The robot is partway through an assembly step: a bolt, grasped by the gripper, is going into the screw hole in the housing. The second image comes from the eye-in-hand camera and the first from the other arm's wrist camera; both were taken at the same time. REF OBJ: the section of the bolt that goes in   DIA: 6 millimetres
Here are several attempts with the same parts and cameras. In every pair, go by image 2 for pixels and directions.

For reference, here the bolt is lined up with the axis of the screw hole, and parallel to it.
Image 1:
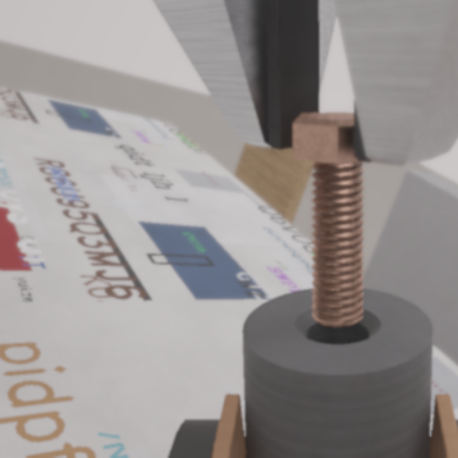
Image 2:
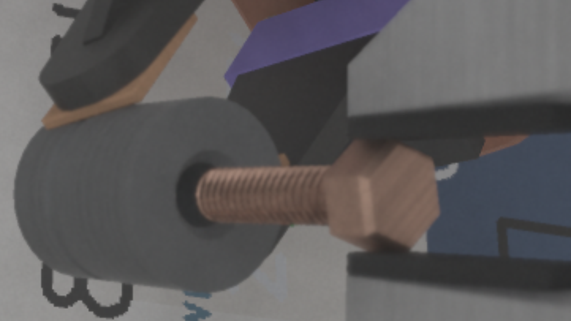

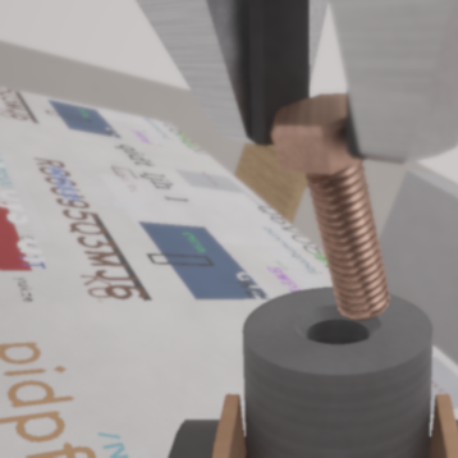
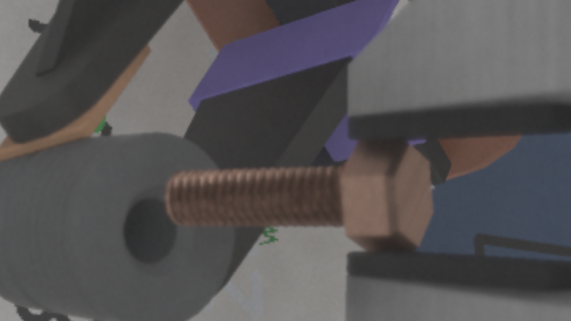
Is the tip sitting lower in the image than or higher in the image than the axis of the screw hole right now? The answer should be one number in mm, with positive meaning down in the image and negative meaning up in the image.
-3.6
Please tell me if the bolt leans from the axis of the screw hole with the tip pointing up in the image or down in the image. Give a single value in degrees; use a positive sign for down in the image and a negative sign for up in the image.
2
